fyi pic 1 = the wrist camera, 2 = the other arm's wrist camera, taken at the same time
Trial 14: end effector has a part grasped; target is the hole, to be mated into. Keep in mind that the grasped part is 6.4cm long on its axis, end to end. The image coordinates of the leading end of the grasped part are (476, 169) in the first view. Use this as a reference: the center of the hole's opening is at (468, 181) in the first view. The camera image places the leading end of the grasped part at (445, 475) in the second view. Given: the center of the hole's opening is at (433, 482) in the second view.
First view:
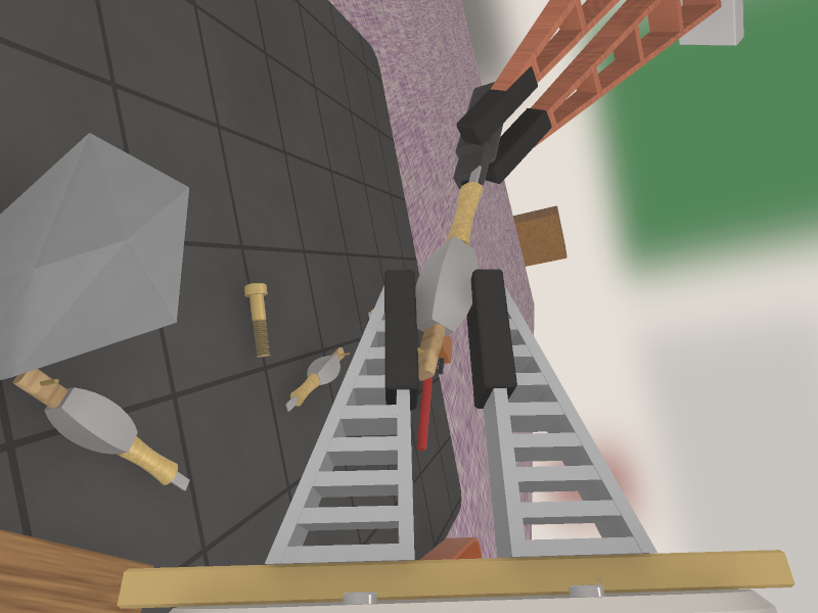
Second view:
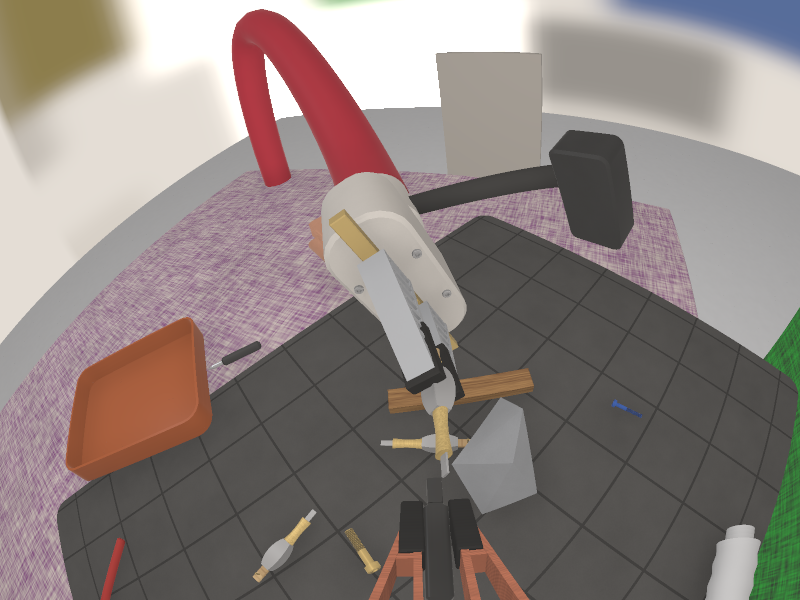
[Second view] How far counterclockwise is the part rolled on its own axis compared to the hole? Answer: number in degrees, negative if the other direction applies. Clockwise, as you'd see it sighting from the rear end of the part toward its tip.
28
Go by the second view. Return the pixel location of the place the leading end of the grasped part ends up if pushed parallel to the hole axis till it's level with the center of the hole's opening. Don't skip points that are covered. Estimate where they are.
(445, 476)
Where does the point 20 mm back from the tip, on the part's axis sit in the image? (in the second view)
(441, 428)
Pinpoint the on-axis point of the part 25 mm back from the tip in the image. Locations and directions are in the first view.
(458, 238)
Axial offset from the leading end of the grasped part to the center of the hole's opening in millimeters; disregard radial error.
0.4 mm
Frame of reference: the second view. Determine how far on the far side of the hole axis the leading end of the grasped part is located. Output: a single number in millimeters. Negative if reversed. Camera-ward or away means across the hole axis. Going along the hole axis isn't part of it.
-3.8
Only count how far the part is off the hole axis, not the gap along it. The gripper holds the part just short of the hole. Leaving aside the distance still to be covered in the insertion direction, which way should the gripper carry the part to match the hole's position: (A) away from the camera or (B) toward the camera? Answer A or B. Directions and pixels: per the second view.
A
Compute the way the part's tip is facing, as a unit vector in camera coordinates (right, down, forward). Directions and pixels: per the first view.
[0.24, -0.81, 0.53]
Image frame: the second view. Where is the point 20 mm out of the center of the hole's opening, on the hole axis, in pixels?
(431, 436)
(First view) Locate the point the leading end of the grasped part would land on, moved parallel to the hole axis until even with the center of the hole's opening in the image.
(476, 168)
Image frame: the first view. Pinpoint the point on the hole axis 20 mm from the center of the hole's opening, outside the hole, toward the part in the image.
(454, 234)
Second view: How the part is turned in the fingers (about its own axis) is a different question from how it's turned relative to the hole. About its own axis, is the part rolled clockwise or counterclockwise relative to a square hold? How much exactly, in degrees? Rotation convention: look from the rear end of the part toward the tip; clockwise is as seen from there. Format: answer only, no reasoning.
Clockwise, 32°
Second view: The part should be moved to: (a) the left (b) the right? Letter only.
a
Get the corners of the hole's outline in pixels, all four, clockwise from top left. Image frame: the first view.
(460, 181), (474, 178), (476, 182), (462, 185)
